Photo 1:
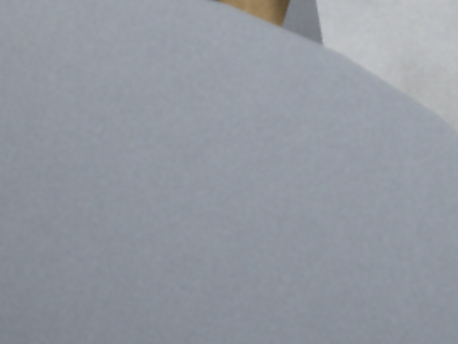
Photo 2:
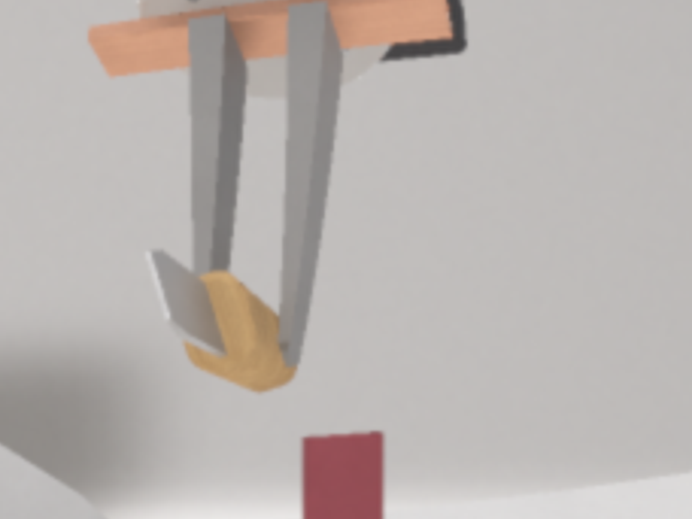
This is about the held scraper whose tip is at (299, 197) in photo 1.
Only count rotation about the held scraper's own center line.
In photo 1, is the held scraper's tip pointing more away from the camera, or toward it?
away
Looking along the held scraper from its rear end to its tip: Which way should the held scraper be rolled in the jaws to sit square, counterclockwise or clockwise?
counterclockwise
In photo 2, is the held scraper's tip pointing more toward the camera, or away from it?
toward
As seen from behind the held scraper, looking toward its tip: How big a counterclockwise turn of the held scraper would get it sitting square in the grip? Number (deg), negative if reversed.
18
